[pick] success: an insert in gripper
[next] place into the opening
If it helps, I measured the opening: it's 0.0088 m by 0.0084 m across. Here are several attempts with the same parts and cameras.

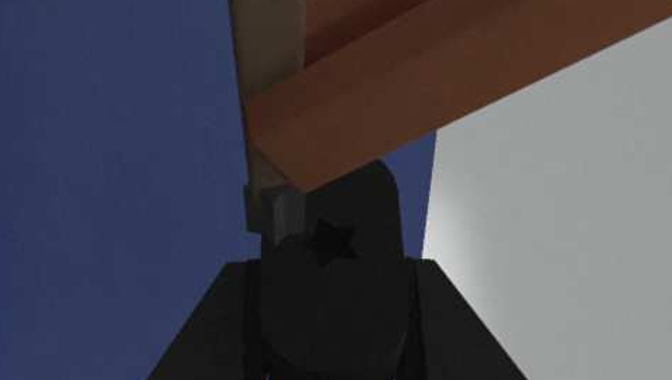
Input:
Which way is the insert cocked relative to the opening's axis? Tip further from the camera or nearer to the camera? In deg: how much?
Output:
Nearer, 8°
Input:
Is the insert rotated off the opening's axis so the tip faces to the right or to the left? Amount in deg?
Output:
0°
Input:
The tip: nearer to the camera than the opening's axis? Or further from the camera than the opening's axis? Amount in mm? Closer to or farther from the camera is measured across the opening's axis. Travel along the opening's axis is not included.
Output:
Nearer, 0.4 mm
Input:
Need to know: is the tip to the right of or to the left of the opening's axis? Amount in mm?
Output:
Left, 7.1 mm
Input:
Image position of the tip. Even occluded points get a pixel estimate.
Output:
(276, 225)

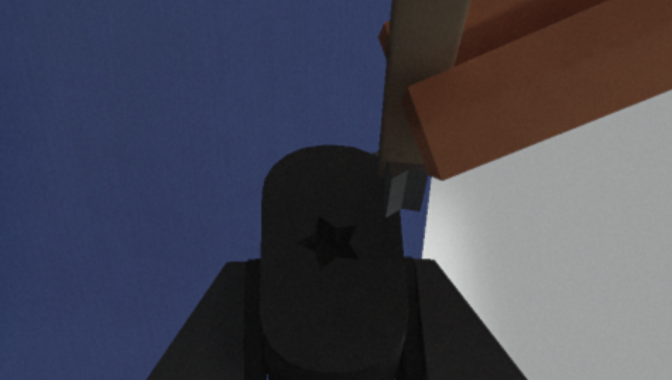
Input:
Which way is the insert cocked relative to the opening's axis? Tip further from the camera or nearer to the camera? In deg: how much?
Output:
0°
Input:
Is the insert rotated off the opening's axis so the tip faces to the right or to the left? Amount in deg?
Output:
0°
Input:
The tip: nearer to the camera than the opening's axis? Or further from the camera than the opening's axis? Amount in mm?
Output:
Further, 5.6 mm
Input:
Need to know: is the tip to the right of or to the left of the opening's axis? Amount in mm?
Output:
Right, 8.2 mm
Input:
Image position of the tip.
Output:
(396, 196)
